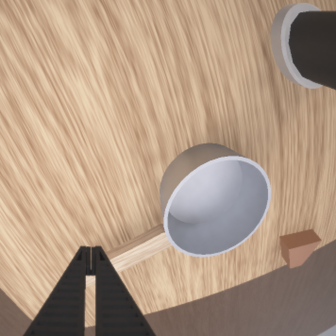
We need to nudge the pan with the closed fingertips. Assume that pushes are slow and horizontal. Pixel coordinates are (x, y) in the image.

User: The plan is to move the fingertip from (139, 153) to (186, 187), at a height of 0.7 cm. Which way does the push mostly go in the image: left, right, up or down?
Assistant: right

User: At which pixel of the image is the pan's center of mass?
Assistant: (201, 201)

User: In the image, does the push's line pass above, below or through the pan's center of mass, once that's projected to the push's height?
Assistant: Through it

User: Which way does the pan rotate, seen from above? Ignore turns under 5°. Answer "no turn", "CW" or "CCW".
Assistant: no turn
